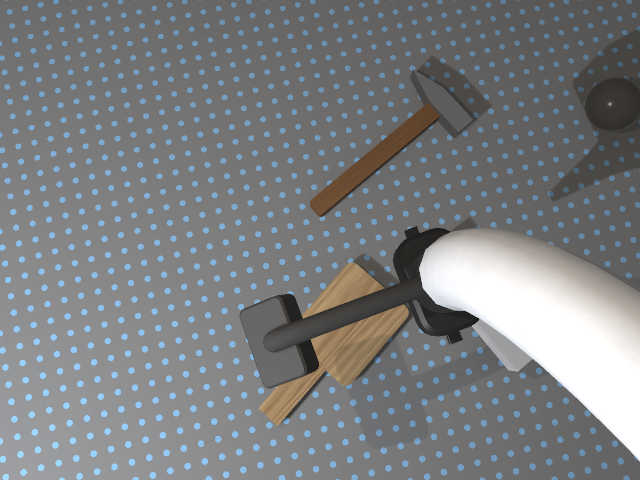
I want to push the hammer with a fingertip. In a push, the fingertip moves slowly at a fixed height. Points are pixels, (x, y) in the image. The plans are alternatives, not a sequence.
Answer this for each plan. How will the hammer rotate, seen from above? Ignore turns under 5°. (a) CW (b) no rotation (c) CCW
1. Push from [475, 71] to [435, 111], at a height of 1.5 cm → b
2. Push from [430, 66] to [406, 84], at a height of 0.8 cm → c
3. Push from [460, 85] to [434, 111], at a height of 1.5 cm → b
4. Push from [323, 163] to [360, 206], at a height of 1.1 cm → c
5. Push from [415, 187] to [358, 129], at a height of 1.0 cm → a
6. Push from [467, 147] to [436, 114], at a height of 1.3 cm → b
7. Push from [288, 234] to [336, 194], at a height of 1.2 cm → b
